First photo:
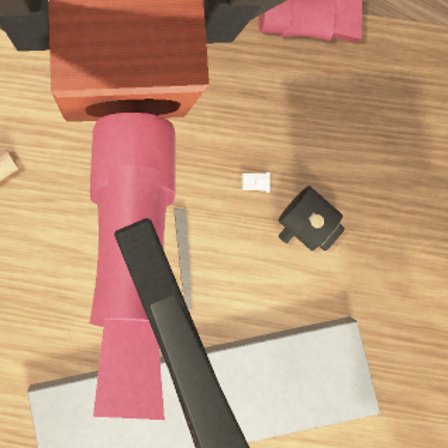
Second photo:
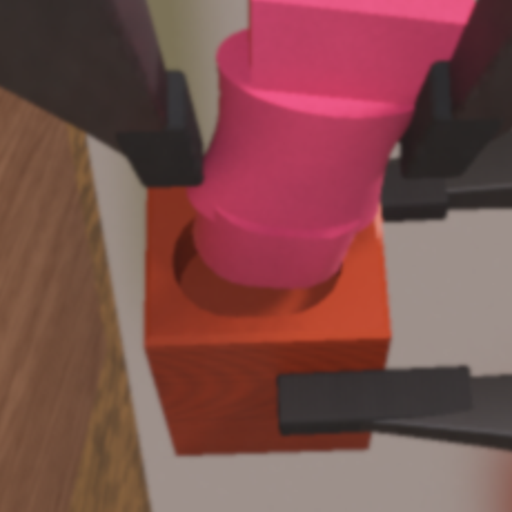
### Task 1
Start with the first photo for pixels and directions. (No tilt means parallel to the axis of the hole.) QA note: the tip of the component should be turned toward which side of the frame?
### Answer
Left
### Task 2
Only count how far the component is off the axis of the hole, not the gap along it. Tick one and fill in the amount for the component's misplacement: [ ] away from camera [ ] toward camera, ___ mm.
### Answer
Toward camera, 2.0 mm
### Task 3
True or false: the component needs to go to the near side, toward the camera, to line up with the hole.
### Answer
False
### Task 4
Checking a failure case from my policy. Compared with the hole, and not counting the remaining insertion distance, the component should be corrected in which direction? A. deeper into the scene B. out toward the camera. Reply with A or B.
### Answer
A
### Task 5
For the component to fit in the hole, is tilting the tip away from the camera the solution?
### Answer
No
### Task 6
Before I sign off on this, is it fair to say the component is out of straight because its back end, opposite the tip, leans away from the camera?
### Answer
No
